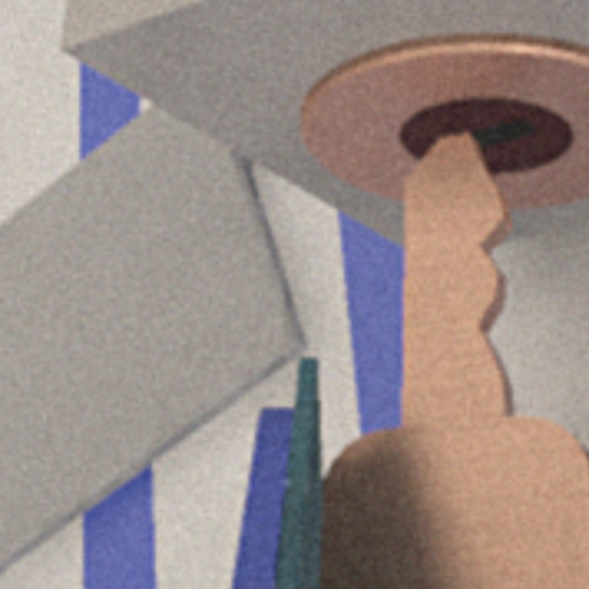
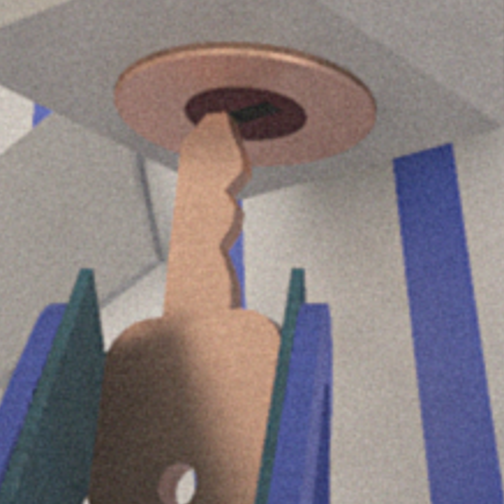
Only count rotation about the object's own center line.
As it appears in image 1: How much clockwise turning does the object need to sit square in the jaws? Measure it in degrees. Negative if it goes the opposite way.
+19.4

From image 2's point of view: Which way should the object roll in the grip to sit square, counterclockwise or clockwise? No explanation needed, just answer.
Clockwise

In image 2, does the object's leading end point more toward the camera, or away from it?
Away
